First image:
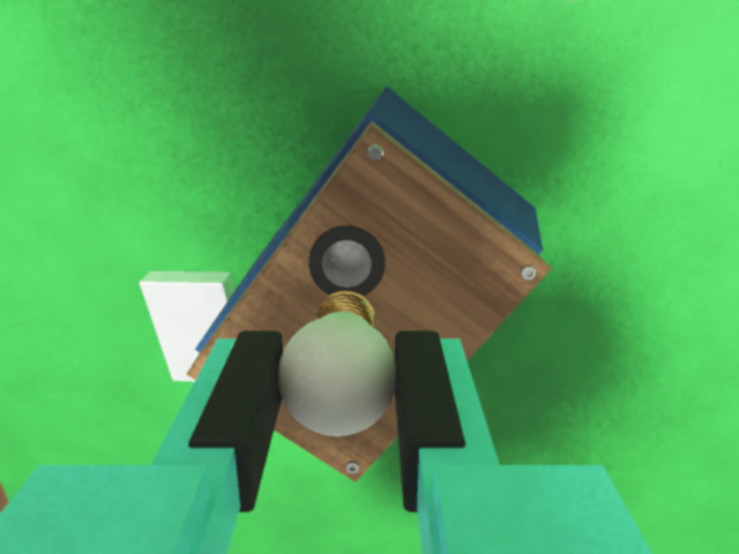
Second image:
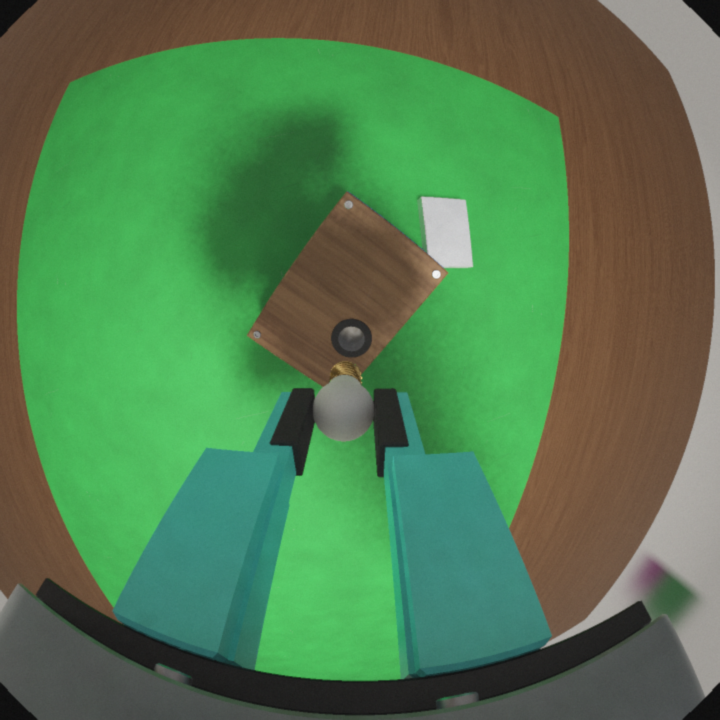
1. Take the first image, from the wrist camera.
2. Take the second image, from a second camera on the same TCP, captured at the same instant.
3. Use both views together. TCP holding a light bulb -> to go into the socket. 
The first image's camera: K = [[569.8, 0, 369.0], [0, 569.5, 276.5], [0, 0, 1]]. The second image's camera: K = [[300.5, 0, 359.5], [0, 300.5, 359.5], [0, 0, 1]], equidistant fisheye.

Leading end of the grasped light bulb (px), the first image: [346, 317]
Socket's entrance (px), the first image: [346, 264]
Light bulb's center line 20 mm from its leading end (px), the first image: [340, 354]
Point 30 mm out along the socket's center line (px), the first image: [342, 298]
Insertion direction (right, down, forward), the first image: [0.00, -0.32, 0.95]
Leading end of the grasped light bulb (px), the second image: [345, 374]
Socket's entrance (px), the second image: [351, 339]
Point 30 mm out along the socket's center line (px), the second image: [349, 360]
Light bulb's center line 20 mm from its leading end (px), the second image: [344, 398]
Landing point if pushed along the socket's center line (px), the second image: [348, 340]
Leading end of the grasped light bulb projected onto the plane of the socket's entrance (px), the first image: [351, 262]
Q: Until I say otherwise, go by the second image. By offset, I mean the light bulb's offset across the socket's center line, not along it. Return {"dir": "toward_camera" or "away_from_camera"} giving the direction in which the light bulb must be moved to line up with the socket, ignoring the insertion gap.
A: {"dir": "toward_camera"}
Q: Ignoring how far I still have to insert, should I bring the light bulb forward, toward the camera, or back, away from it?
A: I should bring it forward.
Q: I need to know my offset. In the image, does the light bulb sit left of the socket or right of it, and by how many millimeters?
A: Left of it, 1 mm
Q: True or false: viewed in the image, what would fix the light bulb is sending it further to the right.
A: True
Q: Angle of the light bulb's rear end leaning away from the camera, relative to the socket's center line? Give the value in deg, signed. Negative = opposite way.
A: 0
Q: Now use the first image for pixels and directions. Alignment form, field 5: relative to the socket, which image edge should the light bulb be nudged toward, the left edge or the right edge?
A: Left edge
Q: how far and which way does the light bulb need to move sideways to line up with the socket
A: 1 mm left
